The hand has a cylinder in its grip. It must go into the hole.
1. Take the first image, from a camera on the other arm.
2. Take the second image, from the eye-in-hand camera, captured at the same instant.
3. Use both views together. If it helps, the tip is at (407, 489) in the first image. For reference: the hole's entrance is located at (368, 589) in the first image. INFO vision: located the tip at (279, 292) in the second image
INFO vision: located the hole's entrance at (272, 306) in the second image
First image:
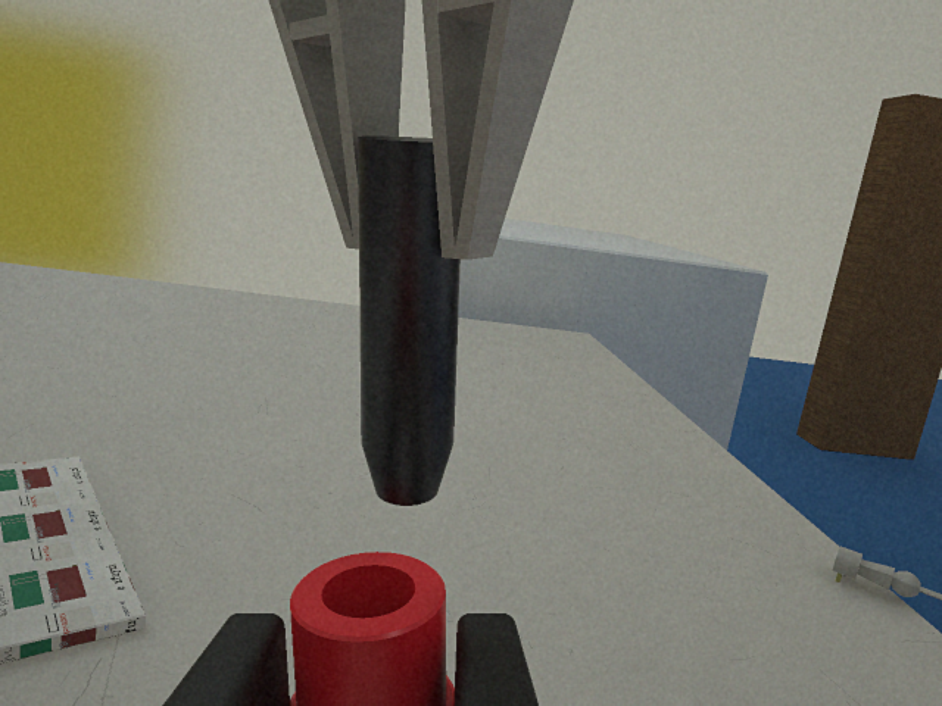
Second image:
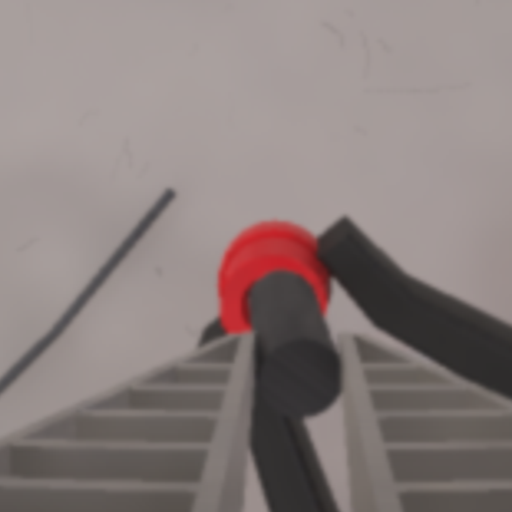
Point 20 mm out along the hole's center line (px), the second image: (270, 337)
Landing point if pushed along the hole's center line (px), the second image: (280, 276)
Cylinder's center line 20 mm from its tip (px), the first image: (409, 337)
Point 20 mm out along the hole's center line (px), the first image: (363, 439)

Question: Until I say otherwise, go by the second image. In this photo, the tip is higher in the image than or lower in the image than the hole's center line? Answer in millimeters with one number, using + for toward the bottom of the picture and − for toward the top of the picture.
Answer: -6
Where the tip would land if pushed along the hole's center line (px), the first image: (408, 574)
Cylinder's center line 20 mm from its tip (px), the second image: (288, 328)

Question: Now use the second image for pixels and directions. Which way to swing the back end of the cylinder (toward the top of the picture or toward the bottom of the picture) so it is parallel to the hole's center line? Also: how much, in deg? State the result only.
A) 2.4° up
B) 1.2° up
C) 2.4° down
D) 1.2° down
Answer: A
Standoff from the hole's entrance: 12 mm

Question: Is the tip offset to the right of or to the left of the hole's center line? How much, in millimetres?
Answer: Right, 1 mm

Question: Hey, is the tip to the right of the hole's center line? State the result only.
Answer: Yes

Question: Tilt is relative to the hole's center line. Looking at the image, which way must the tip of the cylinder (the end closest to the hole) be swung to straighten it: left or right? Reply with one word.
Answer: right

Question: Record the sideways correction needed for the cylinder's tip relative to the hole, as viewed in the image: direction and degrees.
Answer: Right, 4.8°
